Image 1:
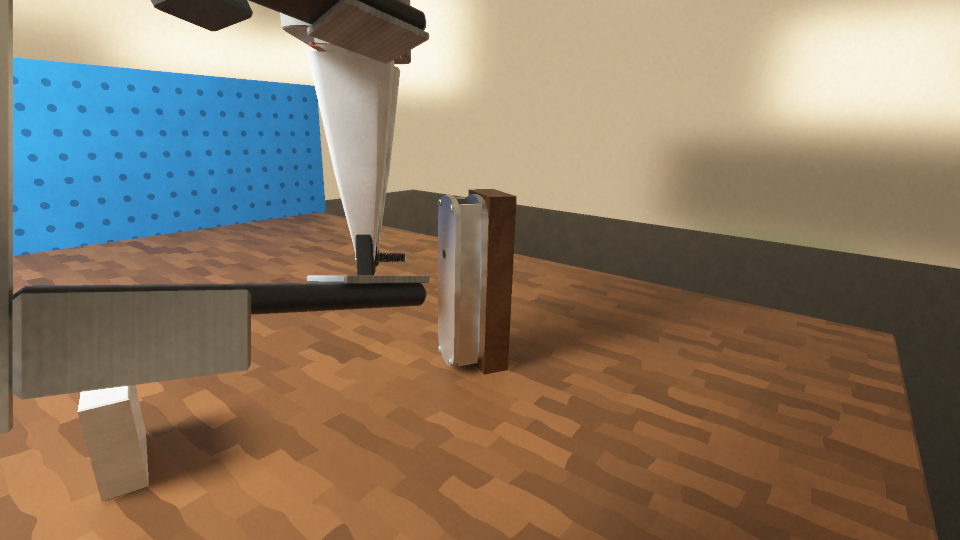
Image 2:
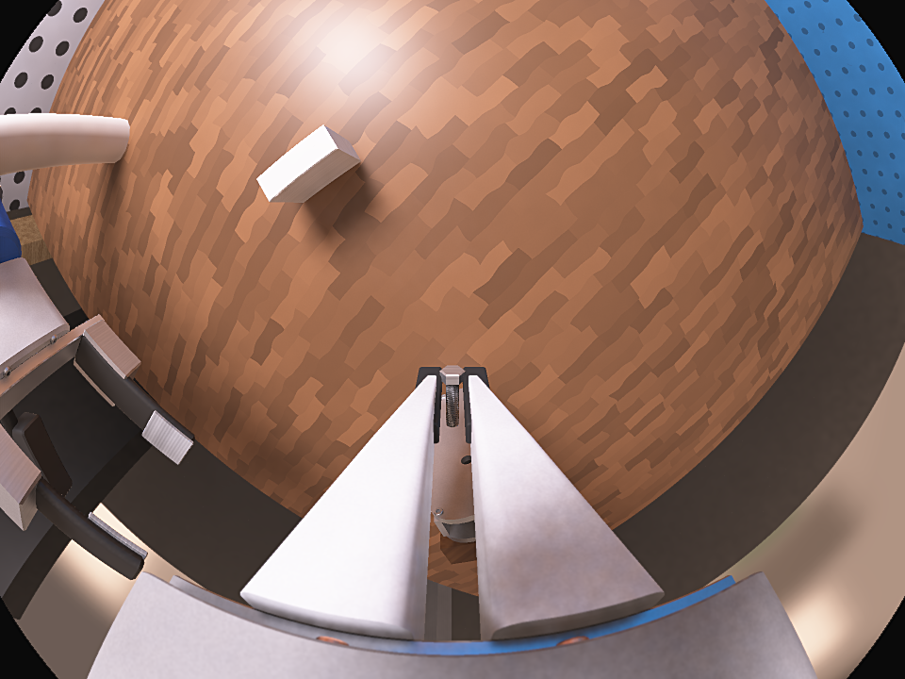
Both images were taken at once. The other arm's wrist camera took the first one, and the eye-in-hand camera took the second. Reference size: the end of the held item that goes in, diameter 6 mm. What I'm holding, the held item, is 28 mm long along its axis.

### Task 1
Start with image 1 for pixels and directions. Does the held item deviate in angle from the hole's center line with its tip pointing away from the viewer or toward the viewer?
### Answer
Toward
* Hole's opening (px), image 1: [444, 254]
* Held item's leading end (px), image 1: [405, 257]
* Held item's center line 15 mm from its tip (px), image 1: [379, 257]
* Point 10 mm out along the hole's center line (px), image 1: [428, 255]
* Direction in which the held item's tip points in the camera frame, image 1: [0.99, 0.00, 0.11]
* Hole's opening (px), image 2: [466, 459]
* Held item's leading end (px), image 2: [452, 424]
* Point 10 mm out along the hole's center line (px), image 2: [461, 445]
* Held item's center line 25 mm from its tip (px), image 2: [452, 376]
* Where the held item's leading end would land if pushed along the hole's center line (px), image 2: [467, 459]
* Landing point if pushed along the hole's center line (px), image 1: [444, 254]
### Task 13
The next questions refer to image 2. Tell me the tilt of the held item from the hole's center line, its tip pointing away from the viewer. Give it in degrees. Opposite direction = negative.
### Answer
4
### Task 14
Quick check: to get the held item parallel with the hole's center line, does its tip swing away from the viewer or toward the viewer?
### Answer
Toward
